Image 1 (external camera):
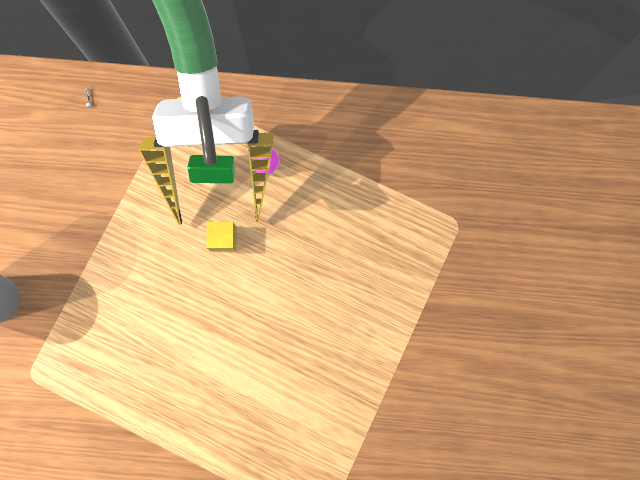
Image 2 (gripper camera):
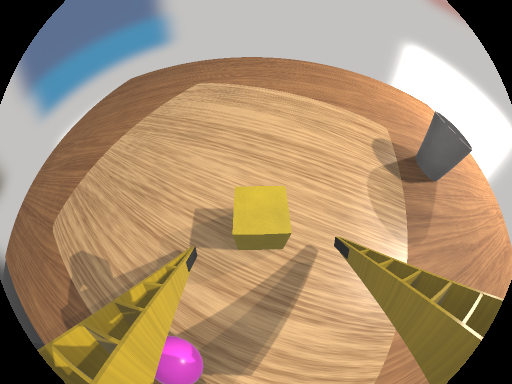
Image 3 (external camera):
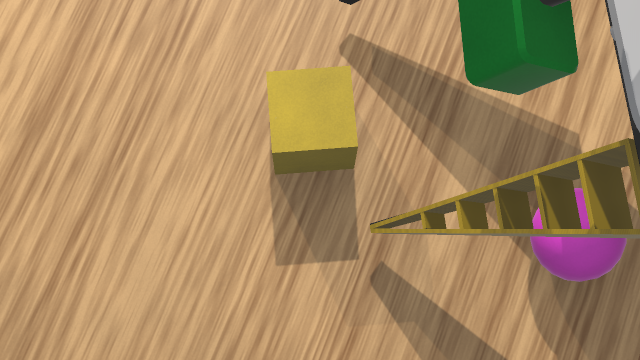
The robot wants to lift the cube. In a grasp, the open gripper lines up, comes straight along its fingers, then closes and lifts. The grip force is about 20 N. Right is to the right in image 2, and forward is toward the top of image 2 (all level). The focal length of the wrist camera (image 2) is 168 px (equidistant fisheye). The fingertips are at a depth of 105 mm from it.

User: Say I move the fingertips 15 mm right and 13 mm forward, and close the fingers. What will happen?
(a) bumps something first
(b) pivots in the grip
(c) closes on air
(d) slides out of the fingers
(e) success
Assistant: e

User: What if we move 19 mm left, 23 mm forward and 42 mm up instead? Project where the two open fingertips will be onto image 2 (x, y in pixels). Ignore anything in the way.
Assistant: (151, 187) and (324, 178)
